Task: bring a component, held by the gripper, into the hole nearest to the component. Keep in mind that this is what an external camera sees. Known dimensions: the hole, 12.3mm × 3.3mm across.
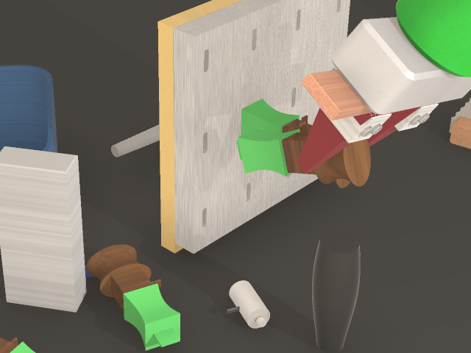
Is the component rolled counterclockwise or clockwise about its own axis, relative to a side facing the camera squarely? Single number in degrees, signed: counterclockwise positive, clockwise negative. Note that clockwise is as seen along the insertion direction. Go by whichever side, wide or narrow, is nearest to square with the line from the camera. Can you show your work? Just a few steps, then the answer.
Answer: Across its leading end, its midline runs from (237, 140) to (241, 159)
Square to the camera, that would run from (239, 139) to (238, 159)
So it's rolled about 21° counterclockwise
Final answer: 21
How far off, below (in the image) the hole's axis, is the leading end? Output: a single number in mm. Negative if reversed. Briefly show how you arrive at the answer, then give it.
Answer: Leading end at (239, 149), hole at (205, 142)
Gap along the axis ≈ 24.1 mm
Pushed straight in, it lands at (205, 133)
Its miss has a component of 8.5 px toward the top of the picture
Scale that way ≈ 1.89 px/mm
Offset = 8.5 / 1.89 = 4.5 mm
Final answer: -4.5
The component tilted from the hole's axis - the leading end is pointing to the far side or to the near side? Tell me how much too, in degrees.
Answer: 12° to the far side
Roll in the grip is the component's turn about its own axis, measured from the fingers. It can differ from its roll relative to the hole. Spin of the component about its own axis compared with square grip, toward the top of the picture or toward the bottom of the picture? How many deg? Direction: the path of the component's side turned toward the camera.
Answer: 11° down
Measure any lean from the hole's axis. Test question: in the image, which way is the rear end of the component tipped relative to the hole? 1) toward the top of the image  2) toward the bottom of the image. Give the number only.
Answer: 1
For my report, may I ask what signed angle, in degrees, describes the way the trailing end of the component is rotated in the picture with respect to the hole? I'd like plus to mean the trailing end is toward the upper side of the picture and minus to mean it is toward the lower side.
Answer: +16°
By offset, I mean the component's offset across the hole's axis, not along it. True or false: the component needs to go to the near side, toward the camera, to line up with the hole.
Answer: False
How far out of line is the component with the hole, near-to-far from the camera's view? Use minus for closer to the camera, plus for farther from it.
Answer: -3.5 mm
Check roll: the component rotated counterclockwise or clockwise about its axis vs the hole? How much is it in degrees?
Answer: 3° clockwise
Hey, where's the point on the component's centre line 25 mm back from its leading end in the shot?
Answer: (275, 151)
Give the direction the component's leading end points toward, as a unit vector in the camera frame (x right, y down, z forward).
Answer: [-0.72, -0.05, 0.69]
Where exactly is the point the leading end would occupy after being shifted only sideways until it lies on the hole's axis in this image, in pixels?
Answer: (239, 159)
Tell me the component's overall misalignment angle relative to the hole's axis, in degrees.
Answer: 20
